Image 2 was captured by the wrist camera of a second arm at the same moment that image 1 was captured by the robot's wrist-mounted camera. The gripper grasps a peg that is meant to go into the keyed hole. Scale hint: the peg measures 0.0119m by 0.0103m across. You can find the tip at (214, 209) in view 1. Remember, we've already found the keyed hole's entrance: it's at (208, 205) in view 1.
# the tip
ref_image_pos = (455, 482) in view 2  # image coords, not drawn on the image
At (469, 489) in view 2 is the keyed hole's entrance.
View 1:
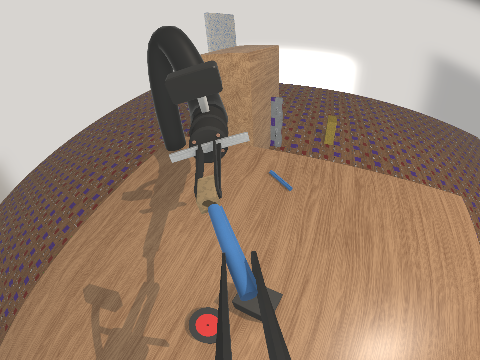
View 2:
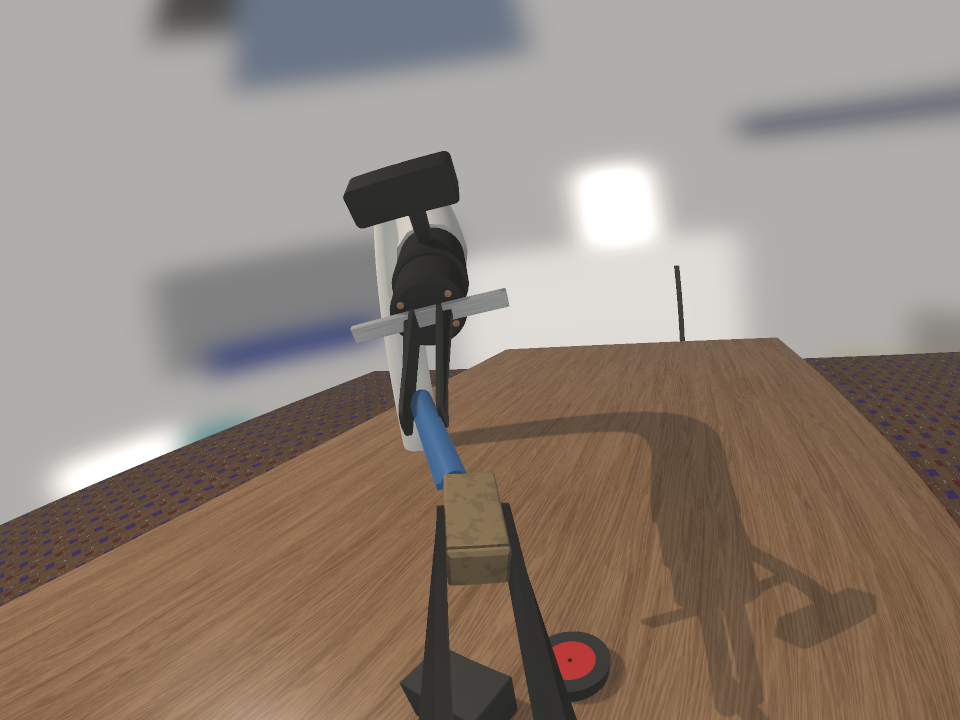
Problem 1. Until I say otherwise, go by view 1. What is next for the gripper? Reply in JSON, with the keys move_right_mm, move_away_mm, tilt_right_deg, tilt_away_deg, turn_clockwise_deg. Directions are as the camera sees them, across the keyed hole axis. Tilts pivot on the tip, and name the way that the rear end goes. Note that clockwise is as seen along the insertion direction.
{"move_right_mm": -4.4, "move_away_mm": 0.6, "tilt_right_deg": -11, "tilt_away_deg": 1, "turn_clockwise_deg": -7}
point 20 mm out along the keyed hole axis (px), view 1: (209, 222)
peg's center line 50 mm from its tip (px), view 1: (233, 257)
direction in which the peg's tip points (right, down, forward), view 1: [-0.33, -0.49, 0.81]
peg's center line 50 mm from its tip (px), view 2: (430, 422)
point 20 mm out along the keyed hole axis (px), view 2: (465, 458)
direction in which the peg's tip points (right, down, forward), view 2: [0.28, 0.29, -0.92]
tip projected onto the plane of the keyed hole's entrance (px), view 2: (456, 491)
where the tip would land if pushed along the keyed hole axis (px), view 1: (213, 205)
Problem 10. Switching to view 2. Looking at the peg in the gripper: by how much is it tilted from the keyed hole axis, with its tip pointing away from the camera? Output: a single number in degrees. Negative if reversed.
-1
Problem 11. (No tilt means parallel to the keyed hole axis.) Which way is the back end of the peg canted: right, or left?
It's canted left.
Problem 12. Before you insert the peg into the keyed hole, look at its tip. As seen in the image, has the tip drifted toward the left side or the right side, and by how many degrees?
The right side, 11 degrees
